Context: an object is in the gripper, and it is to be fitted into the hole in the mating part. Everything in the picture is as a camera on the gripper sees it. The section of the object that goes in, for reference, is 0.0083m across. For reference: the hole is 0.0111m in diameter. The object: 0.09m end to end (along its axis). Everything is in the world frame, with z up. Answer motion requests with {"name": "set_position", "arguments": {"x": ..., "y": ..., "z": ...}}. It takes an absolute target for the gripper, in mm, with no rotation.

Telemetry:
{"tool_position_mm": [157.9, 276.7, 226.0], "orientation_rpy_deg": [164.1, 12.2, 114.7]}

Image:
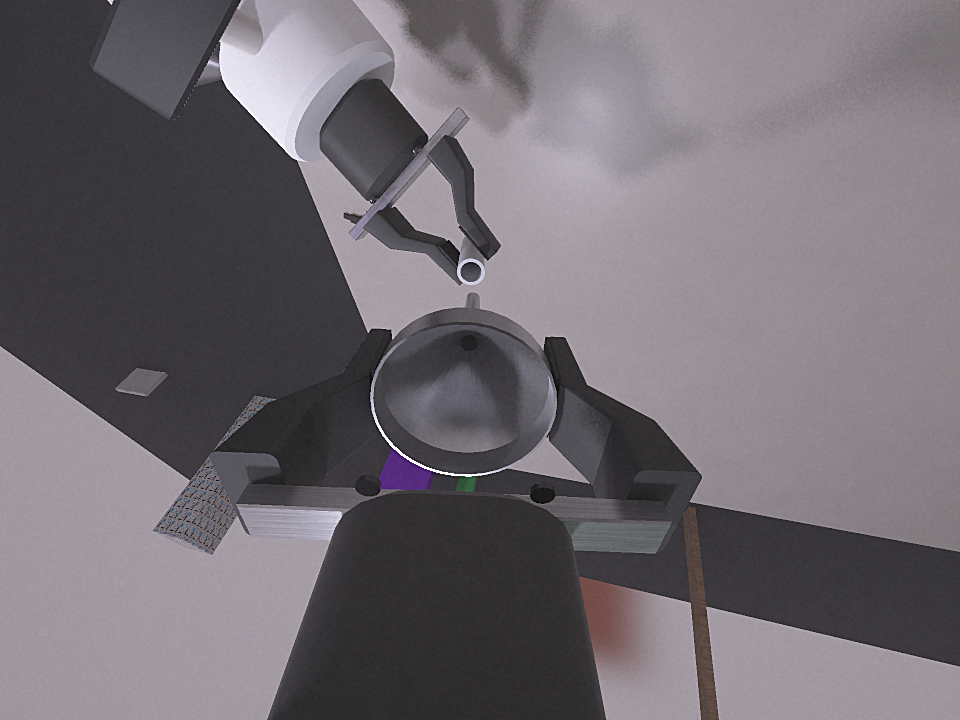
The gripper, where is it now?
[157.9, 276.7, 226.0]
